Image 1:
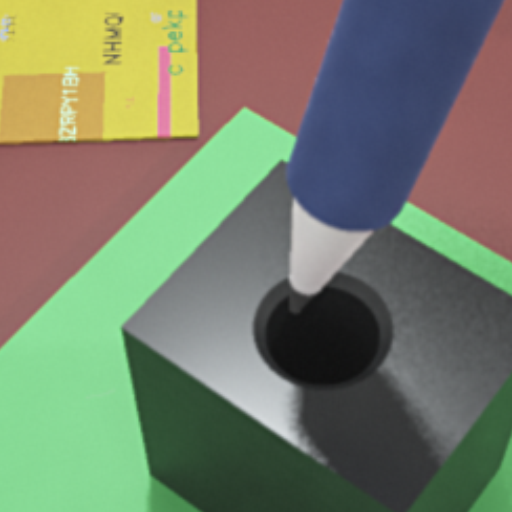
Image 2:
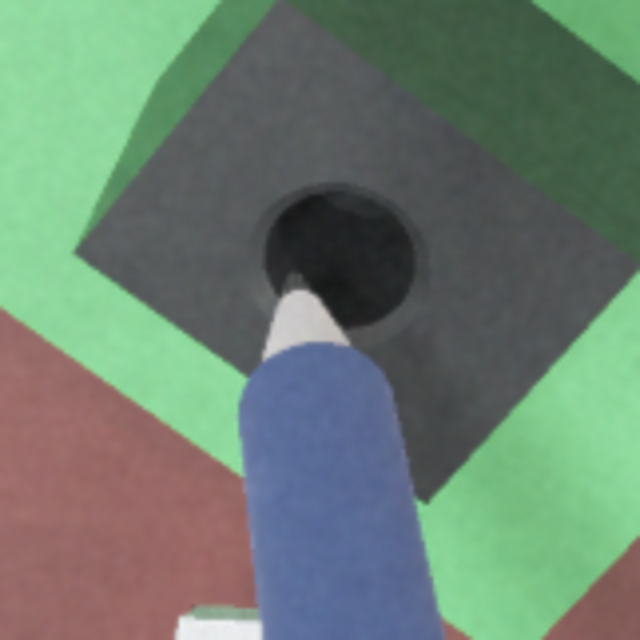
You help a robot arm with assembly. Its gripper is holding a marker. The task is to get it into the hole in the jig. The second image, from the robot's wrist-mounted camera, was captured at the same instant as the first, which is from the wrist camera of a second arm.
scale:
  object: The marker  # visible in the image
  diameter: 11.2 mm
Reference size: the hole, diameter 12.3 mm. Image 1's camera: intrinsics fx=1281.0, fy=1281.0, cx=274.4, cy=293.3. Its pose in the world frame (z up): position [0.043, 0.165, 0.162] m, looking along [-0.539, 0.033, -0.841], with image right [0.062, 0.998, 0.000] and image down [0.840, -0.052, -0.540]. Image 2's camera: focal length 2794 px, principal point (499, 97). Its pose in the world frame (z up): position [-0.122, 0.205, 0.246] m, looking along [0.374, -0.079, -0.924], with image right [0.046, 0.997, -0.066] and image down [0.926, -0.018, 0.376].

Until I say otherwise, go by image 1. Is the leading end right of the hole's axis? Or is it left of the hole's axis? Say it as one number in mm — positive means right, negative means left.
-3.1

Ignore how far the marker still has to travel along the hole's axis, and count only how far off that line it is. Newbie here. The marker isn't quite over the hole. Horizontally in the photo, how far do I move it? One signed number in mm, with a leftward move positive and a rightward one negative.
-3.1 mm

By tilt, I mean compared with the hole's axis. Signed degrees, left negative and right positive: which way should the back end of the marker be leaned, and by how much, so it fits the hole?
-11.7°
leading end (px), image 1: (294, 308)
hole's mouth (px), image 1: (323, 328)
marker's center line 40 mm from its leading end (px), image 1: (404, 41)
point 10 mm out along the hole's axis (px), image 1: (326, 276)
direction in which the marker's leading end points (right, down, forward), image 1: [-0.20, 0.53, 0.82]
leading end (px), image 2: (294, 279)
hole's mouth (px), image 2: (337, 267)
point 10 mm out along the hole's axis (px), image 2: (322, 324)
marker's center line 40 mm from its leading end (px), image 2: (337, 542)
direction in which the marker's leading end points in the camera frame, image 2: [-0.14, -0.37, 0.92]
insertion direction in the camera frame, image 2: [0.07, -0.38, 0.92]
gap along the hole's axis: 3.3 mm
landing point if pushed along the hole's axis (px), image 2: (299, 261)
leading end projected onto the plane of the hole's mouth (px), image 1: (294, 325)
